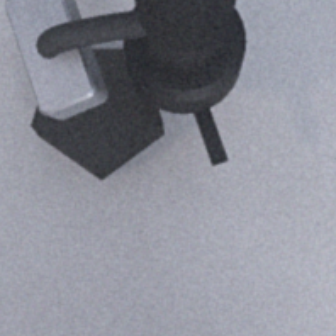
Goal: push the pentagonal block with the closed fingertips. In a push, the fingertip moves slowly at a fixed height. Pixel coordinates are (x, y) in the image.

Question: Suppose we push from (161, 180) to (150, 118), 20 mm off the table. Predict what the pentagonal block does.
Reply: It slides, and turns counterclockwise by about 30° (seen from above).

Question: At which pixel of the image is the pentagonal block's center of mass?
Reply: (99, 109)
